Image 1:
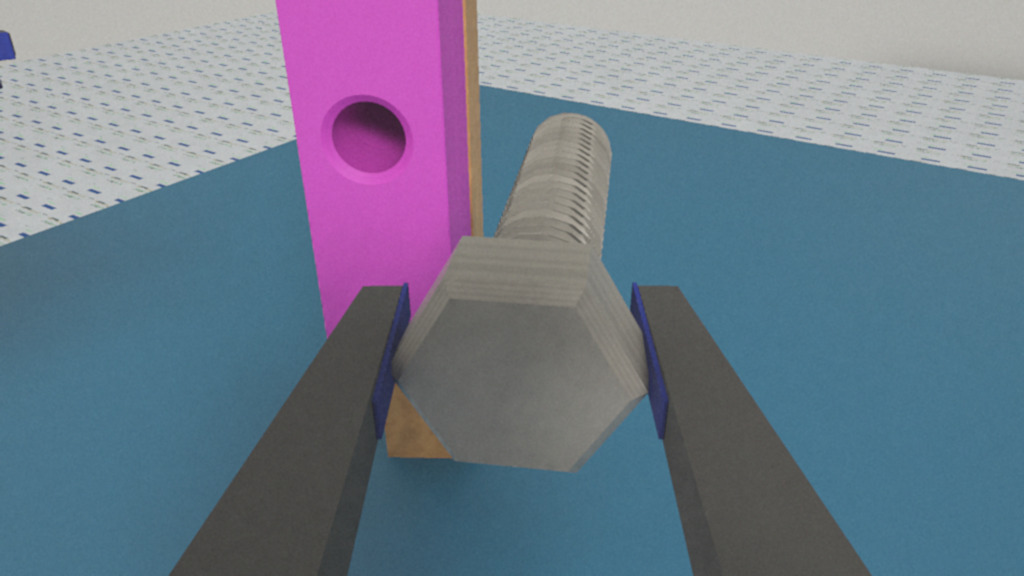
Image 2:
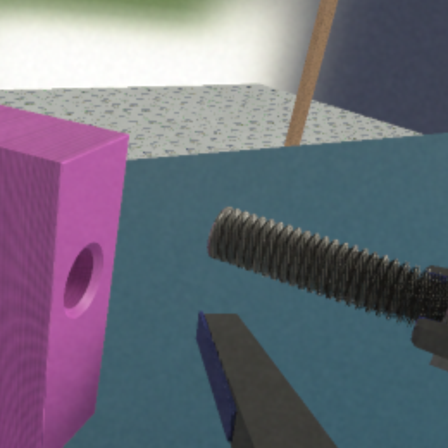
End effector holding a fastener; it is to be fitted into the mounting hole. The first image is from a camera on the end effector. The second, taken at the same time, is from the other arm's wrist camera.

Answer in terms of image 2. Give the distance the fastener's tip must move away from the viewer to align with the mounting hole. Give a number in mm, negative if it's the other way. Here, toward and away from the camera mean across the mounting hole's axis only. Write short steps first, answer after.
Image 2: leading end at (219, 231), mounting hole at (84, 280)
Image 1: leading end at (570, 152), mounting hole at (367, 141)
Let g be the gap along the axis, d the offset away from image 2's camera, and s the offset downward in image 2
s ≈ -23.1 mm
In image 2 it looks 32.5 mm out along the axis: 0.92 g + 0.4 d + 0.03 s = 32.5
In image 1 it looks 32.6 mm across the axis (right is positive): 0.99 d + 0.16 s = 32.6
Solving: g = 20.1 mm, d = 36.7 mm
Answer: -36.7

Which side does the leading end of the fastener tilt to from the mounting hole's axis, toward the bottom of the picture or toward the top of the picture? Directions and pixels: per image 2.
up

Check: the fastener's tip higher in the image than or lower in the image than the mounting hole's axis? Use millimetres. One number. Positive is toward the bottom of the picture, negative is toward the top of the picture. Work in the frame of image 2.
-23.1

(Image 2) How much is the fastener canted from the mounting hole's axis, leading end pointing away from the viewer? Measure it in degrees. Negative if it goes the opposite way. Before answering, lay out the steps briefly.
If it were straight, the fastener would be seen about 76° from end-on
It's seen about 71° from end-on
Its tail end leans 76 - 71 = 5° toward the viewer, so its leading end points away from the viewer
Answer: 5
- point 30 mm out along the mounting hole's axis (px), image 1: (334, 194)
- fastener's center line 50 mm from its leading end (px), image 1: (539, 280)
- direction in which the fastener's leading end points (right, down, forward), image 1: [0.14, -0.51, 0.85]
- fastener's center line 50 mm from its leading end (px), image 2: (398, 291)
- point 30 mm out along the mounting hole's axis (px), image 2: (194, 318)
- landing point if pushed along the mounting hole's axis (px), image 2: (156, 214)
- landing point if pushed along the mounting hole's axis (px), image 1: (567, 120)

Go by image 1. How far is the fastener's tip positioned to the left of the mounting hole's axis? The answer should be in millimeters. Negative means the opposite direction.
-39.8

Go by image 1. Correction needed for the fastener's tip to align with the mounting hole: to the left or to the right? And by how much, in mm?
left, 39.8 mm
